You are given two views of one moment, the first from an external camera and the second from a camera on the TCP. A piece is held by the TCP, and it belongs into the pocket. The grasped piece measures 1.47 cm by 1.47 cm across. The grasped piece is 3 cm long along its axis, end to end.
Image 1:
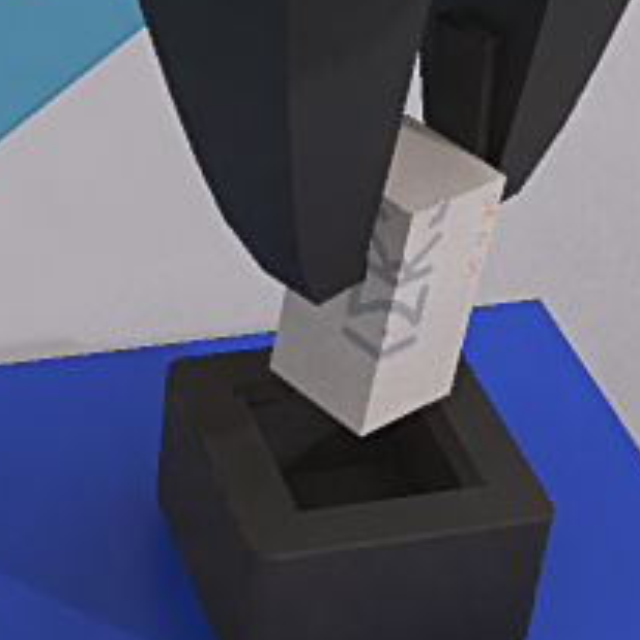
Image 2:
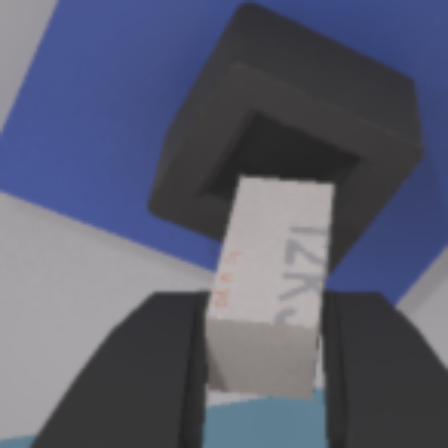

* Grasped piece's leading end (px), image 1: (359, 380)
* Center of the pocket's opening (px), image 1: (355, 433)
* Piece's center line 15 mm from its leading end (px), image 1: (384, 274)
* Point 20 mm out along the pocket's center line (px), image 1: (375, 297)
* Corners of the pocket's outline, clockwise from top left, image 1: (247, 391), (406, 371), (466, 477), (300, 501)
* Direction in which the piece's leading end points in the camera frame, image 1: [-0.12, 0.80, 0.59]
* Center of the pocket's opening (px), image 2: (282, 182)
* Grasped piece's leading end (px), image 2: (286, 216)
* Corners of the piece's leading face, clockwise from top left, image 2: (241, 176), (333, 184), (328, 253), (241, 245)
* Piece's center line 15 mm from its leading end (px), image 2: (274, 281)
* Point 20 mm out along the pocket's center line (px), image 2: (275, 267)
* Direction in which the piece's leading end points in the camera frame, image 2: [0.06, -0.54, 0.84]
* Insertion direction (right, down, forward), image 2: [-0.01, -0.57, 0.82]
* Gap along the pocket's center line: 8.7 mm
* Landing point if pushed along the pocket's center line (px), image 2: (288, 181)
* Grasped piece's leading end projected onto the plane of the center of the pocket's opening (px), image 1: (350, 438)

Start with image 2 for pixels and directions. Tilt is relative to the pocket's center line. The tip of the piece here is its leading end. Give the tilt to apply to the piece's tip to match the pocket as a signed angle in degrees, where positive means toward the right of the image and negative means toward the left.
-4°

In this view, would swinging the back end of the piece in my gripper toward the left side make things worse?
Yes

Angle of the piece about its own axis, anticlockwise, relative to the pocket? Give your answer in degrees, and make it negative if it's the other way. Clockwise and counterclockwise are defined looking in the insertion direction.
26

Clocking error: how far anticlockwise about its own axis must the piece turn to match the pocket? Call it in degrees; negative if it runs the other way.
-26

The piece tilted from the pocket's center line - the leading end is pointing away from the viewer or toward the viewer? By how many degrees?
2° away

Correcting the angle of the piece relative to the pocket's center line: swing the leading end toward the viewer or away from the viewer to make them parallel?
Toward

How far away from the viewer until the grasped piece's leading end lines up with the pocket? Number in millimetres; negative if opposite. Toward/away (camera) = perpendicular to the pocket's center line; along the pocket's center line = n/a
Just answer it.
0.3

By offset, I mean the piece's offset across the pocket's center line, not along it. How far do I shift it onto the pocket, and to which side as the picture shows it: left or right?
1.0 mm to the left

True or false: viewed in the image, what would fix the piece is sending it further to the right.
False
